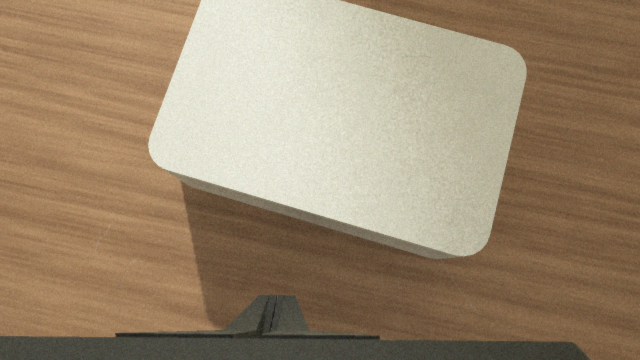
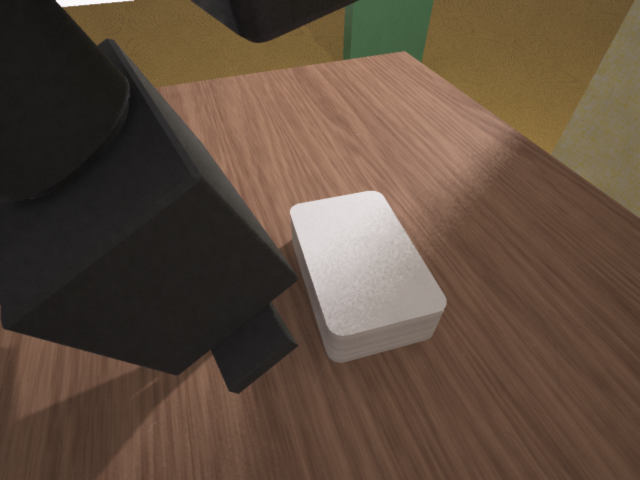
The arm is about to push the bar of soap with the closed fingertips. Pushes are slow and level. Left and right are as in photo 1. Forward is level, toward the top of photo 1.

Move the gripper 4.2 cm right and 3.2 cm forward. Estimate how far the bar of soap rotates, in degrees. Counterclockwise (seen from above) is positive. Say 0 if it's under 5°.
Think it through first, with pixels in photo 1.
The push goes from (277, 306) to (448, 174).
In photo 1, it goes mostly right.
The center of mass is at (338, 121).
The push's line passes below the center of mass.
Pushing right, below the center of mass, turns it counterclockwise.
Answer: 28
